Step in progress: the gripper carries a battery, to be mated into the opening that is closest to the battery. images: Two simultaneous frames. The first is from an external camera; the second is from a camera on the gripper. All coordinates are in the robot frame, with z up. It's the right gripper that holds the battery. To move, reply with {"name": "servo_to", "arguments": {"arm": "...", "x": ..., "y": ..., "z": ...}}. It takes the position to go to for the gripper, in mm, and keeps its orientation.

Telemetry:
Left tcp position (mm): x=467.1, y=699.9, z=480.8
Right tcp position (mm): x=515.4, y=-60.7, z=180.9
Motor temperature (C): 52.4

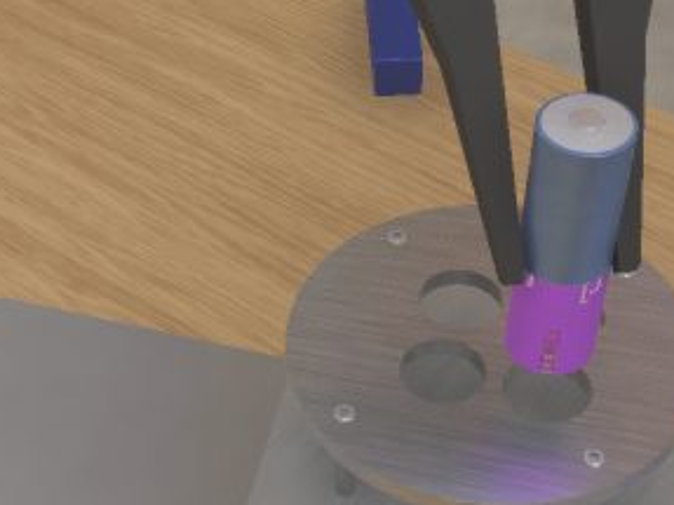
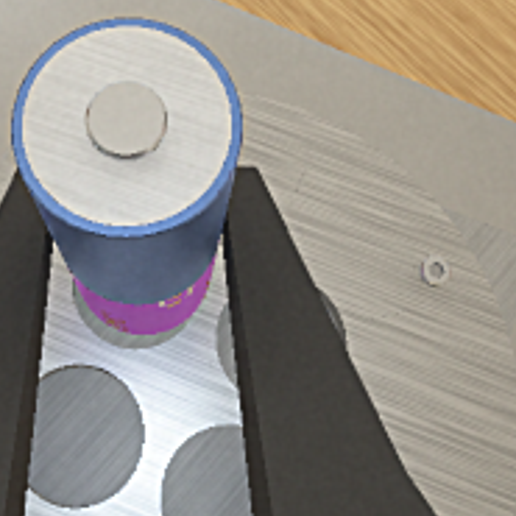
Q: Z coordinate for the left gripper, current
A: 480.8 mm
